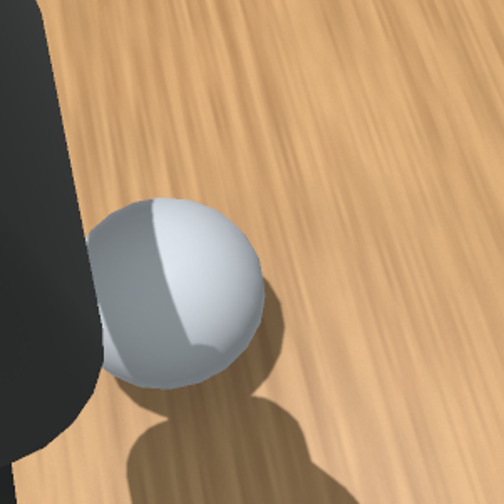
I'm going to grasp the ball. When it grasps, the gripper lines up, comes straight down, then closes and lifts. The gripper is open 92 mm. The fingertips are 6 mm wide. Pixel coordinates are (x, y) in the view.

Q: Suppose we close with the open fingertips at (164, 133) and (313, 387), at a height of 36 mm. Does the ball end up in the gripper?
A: No
